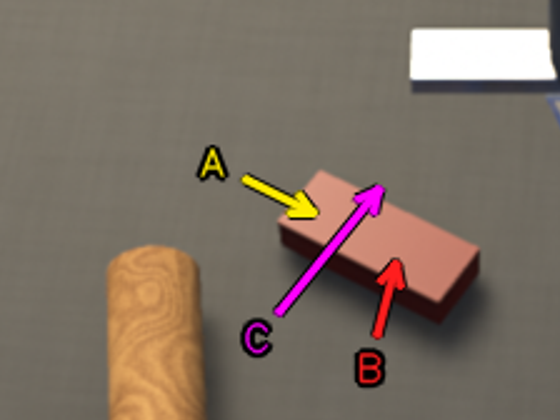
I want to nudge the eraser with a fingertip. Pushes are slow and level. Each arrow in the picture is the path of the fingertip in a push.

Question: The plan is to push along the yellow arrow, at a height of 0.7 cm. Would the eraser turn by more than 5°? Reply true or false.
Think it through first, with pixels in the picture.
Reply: The push goes from (245, 179) to (312, 212).
In the picture, it goes mostly right.
The center of mass is at (379, 246).
The push's line passes through the center of mass.
Pushing right, through the center of mass, slides it with almost no turn.
Answer: false
